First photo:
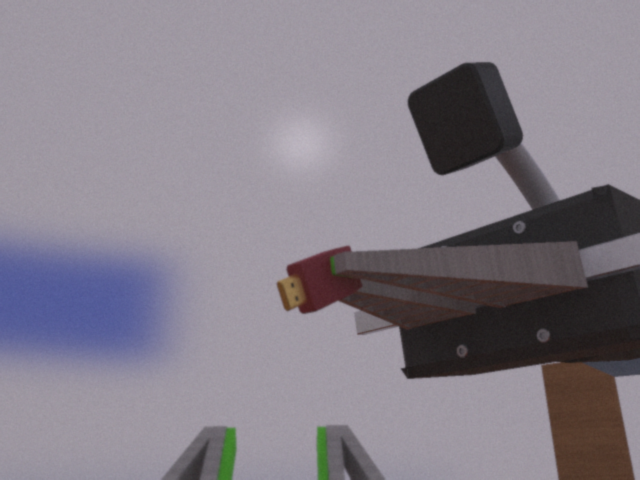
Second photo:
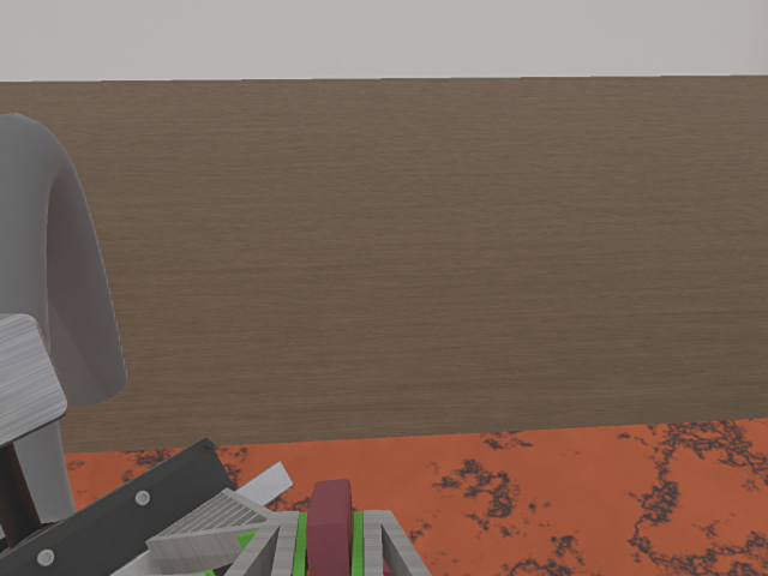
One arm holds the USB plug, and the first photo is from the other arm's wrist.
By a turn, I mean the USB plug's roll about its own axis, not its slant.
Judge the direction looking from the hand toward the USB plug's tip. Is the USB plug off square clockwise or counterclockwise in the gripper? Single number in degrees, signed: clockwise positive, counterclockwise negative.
-4
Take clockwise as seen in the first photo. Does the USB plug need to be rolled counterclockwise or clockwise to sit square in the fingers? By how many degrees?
4° counterclockwise
